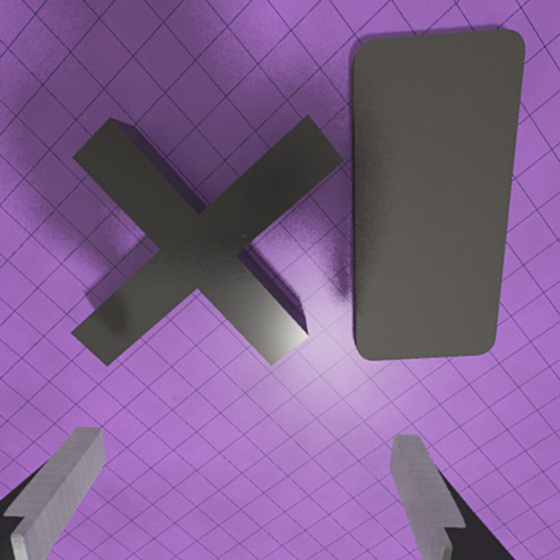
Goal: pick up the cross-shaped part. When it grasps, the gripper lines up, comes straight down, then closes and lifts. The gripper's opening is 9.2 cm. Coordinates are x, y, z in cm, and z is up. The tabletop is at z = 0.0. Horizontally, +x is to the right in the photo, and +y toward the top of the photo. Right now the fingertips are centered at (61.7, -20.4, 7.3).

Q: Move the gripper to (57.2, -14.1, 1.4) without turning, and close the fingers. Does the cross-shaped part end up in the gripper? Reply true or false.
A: false

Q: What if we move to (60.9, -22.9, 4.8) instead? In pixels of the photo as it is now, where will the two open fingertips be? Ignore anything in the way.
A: (121, 454) and (347, 460)

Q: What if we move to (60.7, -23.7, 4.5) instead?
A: (123, 463) and (341, 468)
